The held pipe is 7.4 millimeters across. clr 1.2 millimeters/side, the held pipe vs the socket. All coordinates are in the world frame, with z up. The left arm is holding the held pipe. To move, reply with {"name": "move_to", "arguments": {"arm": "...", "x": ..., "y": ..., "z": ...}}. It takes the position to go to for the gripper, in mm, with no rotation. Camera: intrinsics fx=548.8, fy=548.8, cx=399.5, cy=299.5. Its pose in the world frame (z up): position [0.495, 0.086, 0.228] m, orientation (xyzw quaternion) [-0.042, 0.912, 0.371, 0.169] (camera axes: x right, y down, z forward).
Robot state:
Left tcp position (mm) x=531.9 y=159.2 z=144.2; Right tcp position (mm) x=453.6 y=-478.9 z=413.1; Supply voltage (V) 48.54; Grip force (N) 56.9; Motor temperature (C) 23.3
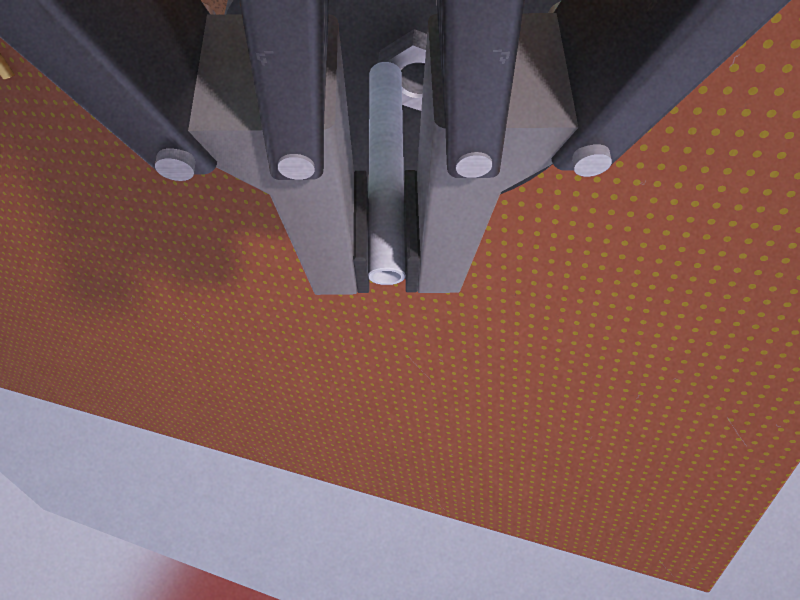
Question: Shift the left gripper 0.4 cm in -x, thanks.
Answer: {"name": "move_to", "arguments": {"arm": "left", "x": 527.9, "y": 159.2, "z": 144.2}}

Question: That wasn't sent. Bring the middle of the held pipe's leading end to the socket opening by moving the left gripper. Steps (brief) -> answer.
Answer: Now at x=531.9 y=159.2 z=144.2
Move by x=-6.3 y=3.1 z=-5.5
x: 531.9 - 6.3 = 525.6
y: 159.2 + 3.1 = 162.3
z: 144.2 - 5.5 = 138.7
Final answer: {"name": "move_to", "arguments": {"arm": "left", "x": 525.6, "y": 162.3, "z": 138.7}}
